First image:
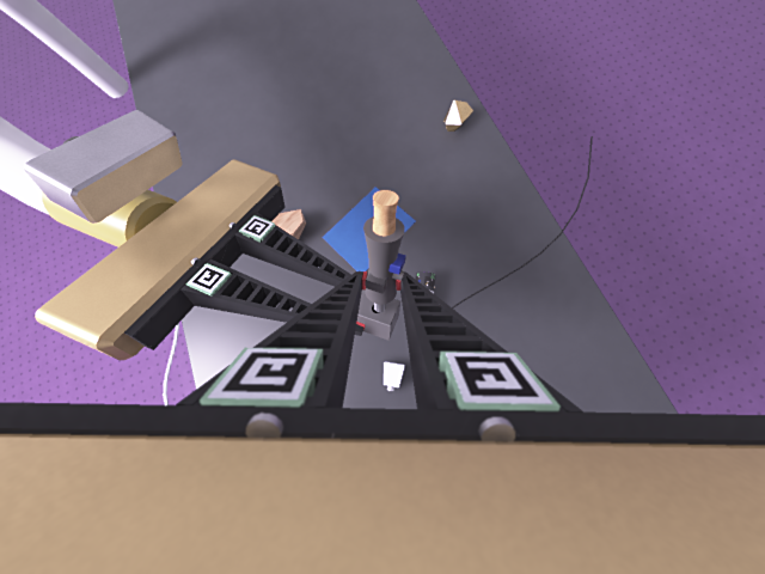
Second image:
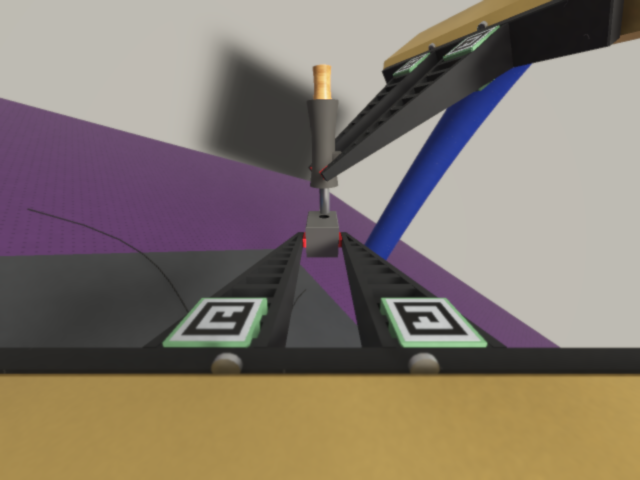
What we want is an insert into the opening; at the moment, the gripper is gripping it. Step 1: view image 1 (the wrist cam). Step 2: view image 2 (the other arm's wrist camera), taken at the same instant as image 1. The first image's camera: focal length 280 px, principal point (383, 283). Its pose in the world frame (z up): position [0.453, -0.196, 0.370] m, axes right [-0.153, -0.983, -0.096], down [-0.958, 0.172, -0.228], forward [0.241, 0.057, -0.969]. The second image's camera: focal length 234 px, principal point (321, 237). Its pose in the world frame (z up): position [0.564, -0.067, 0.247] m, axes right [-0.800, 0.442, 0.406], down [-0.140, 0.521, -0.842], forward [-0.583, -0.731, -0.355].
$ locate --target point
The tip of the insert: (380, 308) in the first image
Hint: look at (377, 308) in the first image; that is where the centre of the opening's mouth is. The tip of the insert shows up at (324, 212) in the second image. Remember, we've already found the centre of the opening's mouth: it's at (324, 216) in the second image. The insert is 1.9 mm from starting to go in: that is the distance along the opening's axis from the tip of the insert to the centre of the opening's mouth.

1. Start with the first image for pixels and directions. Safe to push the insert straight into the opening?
No. Move the insert 1.6 mm left and 1.0 mm farther from the camera. Then slide it straight in.
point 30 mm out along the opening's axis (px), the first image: (377, 277)
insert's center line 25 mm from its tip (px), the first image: (381, 282)
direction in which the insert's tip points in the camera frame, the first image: [-0.04, 0.61, 0.79]
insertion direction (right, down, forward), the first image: [-0.02, 0.59, 0.81]
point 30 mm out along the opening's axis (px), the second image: (324, 166)
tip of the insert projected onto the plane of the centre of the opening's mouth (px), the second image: (324, 215)
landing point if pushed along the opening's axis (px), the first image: (379, 309)

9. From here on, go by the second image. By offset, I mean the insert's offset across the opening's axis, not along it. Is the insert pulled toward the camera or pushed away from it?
pushed

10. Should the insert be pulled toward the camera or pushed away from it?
pulled
